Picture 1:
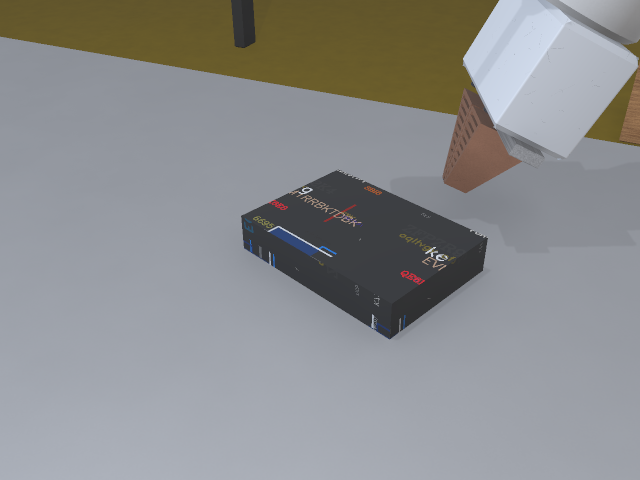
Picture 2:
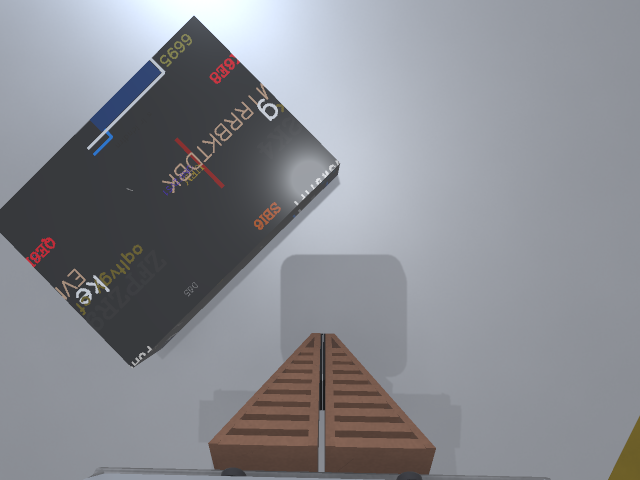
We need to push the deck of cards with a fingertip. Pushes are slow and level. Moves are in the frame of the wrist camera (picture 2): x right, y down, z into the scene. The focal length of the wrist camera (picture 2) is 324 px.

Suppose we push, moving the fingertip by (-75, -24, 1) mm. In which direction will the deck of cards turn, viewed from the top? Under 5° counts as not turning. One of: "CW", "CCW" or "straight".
CW

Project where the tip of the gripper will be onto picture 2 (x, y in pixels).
(108, 279)

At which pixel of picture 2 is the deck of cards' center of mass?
(176, 196)

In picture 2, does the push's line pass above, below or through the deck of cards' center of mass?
Below it
